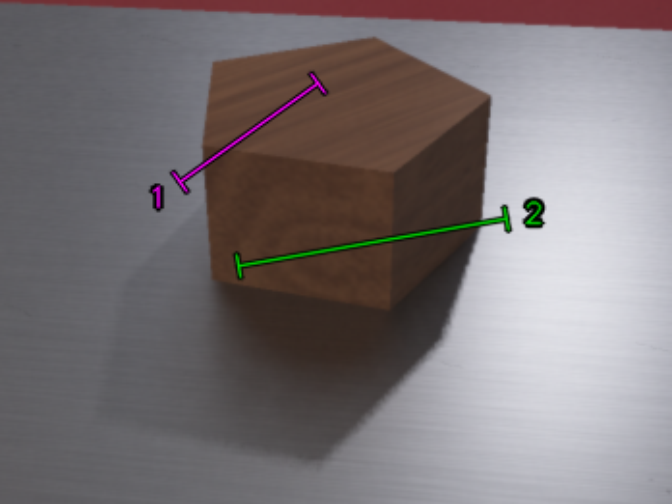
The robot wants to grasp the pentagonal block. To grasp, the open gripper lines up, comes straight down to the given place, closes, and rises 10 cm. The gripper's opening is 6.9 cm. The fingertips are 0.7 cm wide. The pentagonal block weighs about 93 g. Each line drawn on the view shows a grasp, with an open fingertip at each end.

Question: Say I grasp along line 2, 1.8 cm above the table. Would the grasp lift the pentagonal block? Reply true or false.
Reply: false
